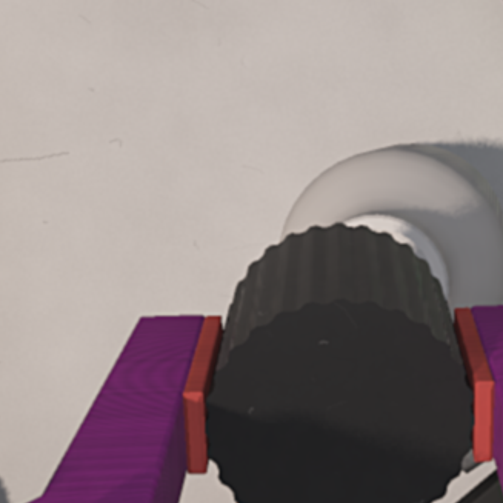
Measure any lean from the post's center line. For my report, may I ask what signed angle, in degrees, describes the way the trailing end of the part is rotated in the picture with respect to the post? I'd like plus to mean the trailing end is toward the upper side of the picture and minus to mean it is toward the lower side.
-13°

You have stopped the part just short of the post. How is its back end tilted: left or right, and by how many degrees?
Right, 9°

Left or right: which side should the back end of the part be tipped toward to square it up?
Left

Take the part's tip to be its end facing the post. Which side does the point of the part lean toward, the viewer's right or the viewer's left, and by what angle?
The viewer's left, 9°

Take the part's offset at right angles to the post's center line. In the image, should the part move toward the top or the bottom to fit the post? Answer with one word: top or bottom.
bottom

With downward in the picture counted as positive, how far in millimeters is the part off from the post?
-0.9 mm
